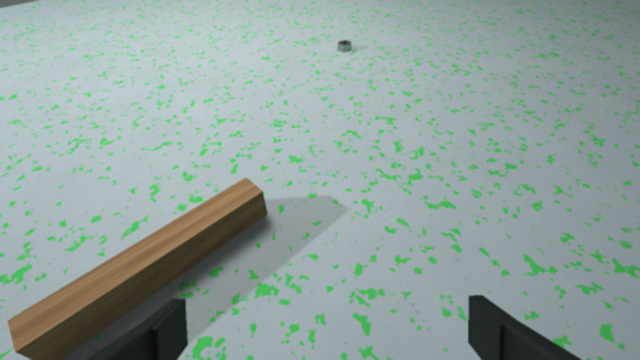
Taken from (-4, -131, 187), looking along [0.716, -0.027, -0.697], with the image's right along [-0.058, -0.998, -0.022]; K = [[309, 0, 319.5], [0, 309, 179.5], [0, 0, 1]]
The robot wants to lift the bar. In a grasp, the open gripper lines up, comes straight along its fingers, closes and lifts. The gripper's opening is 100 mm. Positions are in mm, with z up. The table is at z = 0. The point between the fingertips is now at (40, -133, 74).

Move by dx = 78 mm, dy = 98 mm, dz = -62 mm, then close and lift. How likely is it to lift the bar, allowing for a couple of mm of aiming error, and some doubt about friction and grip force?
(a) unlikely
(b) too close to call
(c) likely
c
